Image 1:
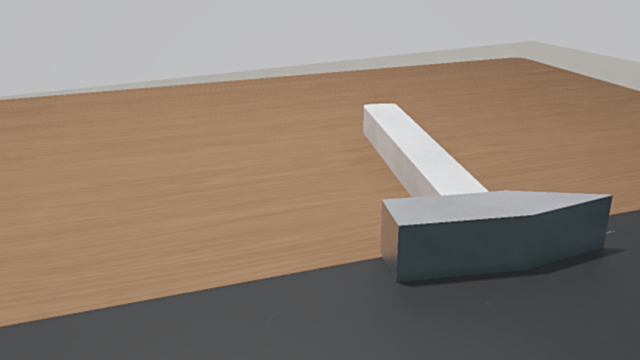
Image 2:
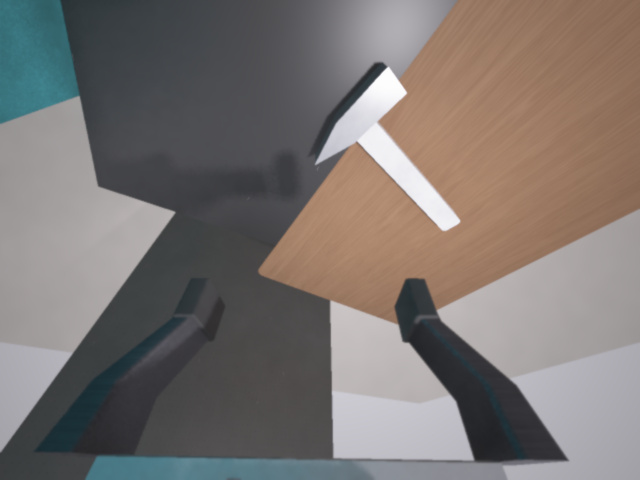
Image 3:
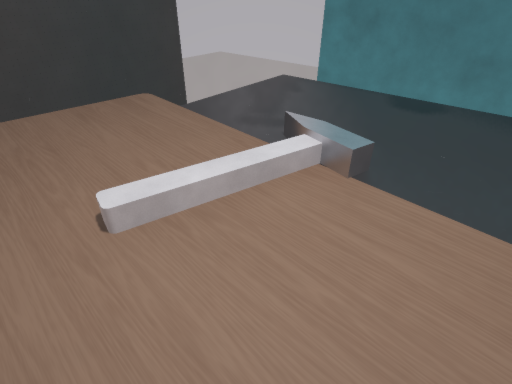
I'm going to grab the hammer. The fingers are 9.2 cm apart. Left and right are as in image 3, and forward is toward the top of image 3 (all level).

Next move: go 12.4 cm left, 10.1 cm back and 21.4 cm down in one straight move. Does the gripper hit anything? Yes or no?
Yes
